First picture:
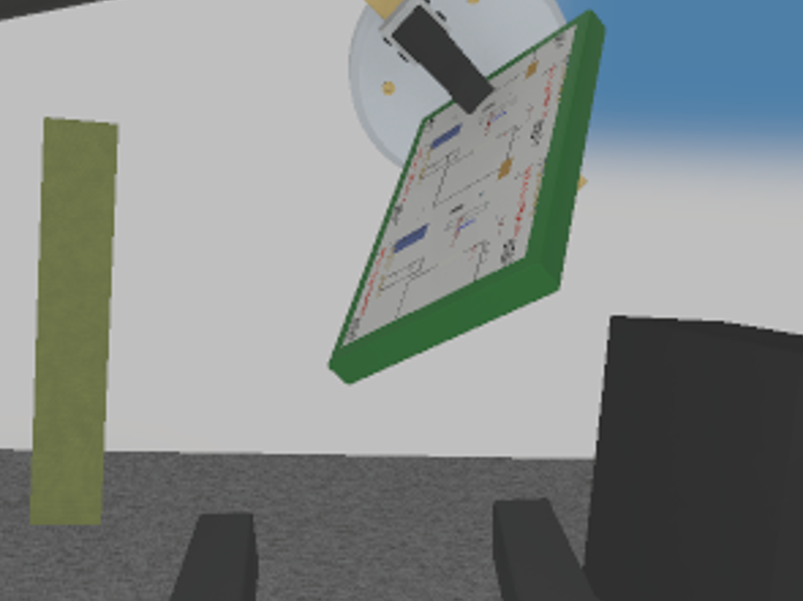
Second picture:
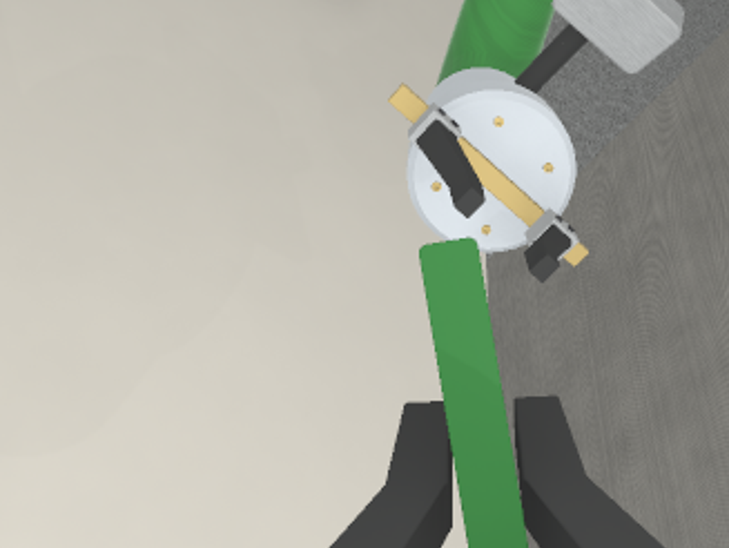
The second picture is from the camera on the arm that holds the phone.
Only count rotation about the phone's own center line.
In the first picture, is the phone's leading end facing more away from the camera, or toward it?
Toward

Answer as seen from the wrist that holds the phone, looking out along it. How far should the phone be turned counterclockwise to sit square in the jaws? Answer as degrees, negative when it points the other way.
-6

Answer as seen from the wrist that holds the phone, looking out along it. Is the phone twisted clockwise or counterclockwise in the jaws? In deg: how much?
6° counterclockwise

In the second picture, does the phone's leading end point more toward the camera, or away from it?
Away
